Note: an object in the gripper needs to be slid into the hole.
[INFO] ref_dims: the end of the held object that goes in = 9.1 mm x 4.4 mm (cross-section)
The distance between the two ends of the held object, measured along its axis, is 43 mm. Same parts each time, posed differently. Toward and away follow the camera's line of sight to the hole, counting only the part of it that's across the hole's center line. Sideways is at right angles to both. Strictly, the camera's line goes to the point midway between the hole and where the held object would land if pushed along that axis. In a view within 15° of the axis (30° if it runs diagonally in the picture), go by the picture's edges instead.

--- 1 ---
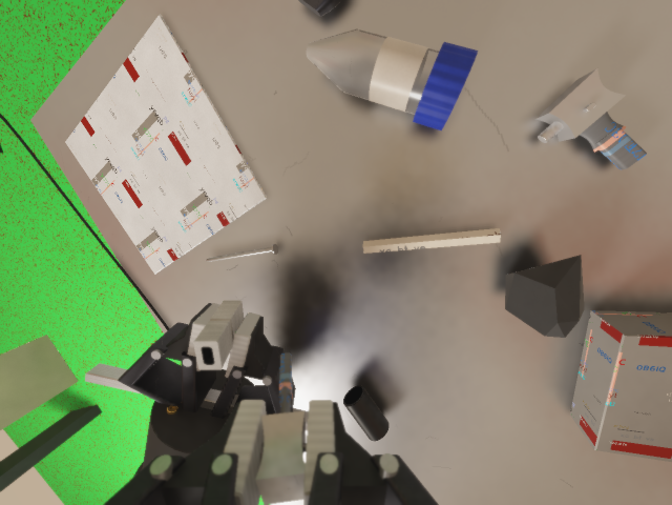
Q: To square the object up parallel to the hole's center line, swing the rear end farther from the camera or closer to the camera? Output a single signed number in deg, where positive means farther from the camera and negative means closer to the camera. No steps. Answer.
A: -9
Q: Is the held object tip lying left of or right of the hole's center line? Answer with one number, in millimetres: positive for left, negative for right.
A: -31.2
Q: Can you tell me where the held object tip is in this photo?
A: (286, 359)
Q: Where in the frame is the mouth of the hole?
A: (207, 356)
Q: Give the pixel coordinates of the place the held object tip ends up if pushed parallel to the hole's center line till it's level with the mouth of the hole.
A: (287, 354)

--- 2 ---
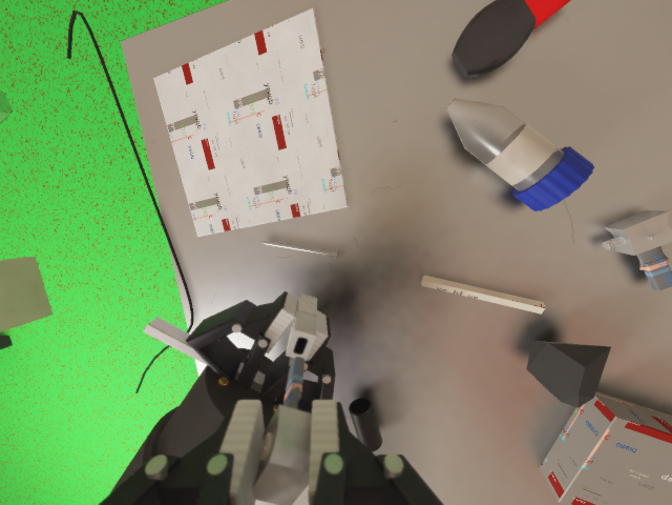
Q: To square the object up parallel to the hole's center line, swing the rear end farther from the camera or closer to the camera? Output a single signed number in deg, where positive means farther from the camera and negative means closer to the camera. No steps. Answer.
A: -6
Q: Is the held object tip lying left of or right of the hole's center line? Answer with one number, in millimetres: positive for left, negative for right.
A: 0.4
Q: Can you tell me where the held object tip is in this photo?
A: (297, 364)
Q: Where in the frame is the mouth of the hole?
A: (300, 345)
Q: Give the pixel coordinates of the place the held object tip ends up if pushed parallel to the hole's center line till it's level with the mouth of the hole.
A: (299, 349)

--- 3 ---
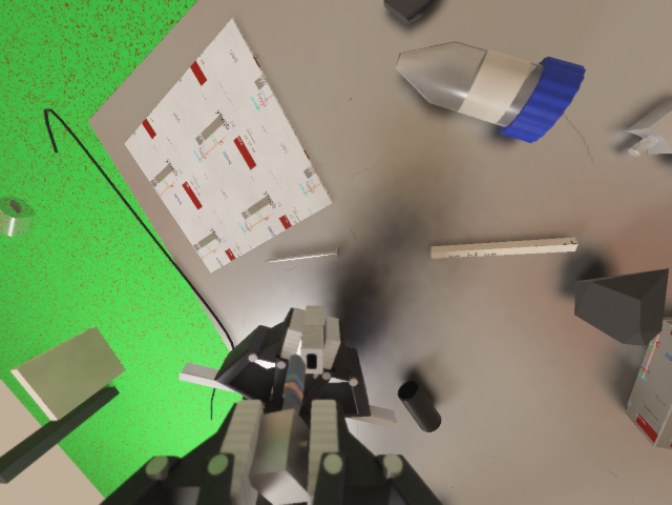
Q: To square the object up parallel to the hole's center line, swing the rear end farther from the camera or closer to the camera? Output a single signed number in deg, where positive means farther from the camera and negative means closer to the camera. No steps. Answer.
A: -7
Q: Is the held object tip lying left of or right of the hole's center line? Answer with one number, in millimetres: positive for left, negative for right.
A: 5.9
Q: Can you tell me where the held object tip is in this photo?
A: (298, 361)
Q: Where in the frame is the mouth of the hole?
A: (311, 361)
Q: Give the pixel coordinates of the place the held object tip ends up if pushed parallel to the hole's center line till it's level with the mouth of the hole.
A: (300, 348)

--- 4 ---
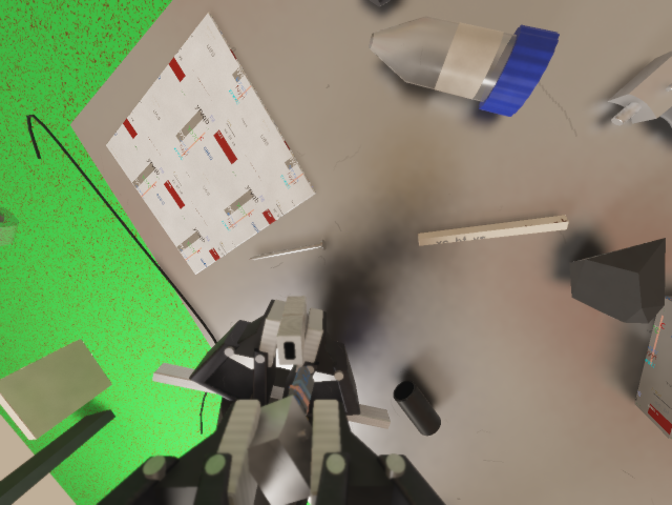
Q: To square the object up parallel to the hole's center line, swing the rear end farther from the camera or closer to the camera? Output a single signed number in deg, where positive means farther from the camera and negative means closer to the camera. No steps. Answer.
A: 7
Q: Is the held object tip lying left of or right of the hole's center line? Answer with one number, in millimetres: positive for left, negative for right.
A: -8.4
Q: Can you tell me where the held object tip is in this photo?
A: (306, 375)
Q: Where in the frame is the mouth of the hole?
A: (289, 350)
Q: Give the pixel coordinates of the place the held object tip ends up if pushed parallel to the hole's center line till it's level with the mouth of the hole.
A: (306, 371)

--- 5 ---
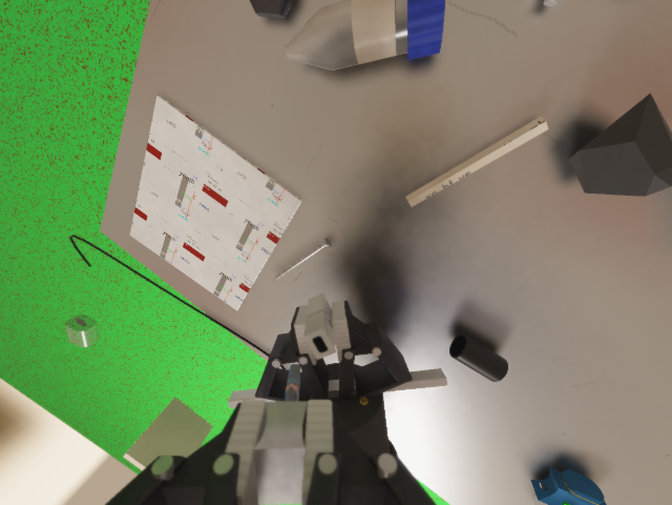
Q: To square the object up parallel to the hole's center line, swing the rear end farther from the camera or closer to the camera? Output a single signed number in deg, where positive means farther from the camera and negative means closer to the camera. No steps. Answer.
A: 6
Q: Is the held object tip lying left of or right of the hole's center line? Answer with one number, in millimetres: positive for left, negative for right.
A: 10.2
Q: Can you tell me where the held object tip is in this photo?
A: (295, 372)
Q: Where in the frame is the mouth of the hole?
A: (320, 344)
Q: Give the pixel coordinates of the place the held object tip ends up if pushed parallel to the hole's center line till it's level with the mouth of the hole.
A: (297, 352)
